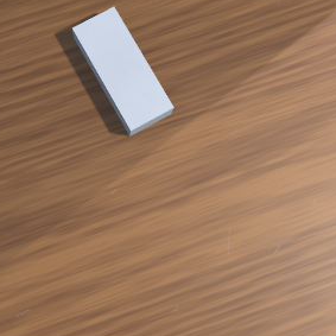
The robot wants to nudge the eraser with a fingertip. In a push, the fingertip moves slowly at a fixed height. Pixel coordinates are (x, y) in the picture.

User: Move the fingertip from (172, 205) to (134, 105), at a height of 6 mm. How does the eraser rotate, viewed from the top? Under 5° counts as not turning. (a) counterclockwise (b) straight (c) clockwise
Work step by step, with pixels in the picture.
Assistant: In the picture, it goes mostly up.
The center of mass is at (122, 71).
The push's line passes through the center of mass.
Pushing up, through the center of mass, slides it with almost no turn.
Answer: b
